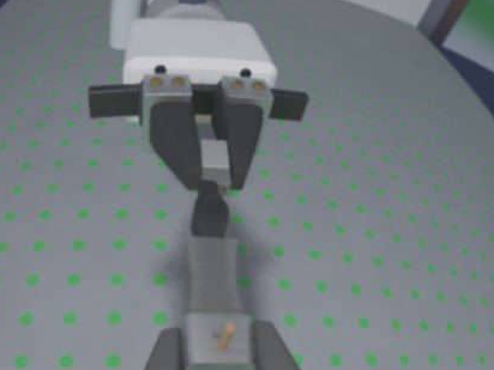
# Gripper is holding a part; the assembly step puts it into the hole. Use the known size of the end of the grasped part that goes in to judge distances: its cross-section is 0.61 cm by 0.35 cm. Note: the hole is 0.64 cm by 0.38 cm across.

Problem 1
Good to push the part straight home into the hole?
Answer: No. Roll the part 2° anticlockwise, as seen from its rear end. Shift the part 3 mm to the right and 3 mm further from the camera. Then guide it straight in.
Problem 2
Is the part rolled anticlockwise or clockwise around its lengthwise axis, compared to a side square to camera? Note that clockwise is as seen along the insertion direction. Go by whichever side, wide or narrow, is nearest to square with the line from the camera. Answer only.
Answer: clockwise
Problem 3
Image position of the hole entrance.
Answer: (216, 190)
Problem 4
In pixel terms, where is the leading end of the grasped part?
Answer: (207, 183)
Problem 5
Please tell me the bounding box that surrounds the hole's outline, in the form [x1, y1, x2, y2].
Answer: [205, 185, 227, 194]
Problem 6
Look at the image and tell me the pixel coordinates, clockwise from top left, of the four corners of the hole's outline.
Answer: (206, 185), (227, 186), (225, 194), (205, 193)
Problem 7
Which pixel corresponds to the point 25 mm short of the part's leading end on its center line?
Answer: (211, 245)
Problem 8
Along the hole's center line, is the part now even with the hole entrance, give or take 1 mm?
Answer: yes
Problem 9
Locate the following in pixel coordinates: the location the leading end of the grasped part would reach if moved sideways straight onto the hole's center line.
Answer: (216, 190)
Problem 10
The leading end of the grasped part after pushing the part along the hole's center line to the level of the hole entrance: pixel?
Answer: (207, 183)
